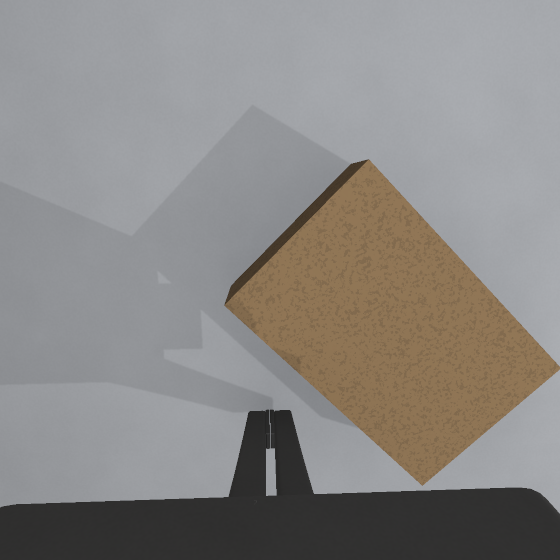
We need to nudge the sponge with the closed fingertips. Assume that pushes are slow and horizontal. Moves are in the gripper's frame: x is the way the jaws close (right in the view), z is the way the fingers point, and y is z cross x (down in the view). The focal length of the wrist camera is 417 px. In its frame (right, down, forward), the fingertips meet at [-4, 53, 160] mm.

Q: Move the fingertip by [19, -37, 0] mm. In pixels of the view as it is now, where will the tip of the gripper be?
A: [320, 323]

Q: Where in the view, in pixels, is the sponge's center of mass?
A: [386, 324]

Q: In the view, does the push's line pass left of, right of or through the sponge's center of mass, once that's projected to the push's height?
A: Left of it

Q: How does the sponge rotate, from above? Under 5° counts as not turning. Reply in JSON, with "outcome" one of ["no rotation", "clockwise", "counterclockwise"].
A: {"outcome": "clockwise"}
